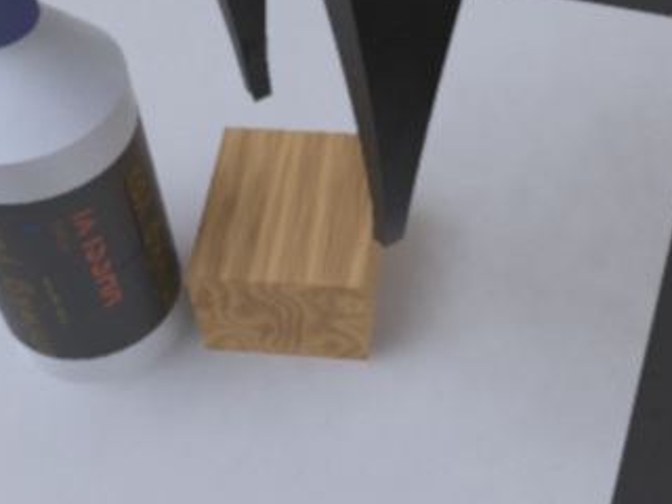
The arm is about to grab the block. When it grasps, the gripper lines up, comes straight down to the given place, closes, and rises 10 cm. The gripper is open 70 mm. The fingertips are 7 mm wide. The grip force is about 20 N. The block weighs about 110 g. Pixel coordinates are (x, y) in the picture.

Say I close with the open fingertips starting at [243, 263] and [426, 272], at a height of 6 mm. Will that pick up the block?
No
